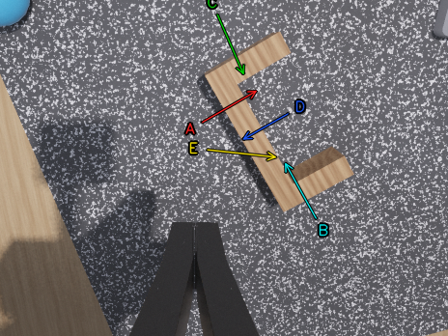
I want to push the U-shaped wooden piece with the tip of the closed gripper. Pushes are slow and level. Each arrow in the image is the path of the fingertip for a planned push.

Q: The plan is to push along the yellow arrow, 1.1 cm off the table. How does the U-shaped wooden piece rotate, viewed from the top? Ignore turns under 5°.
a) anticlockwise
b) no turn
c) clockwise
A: a

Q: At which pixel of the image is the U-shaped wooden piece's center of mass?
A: (267, 128)

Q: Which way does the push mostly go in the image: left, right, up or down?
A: right

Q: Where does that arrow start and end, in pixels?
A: From (207, 149) to (275, 157)
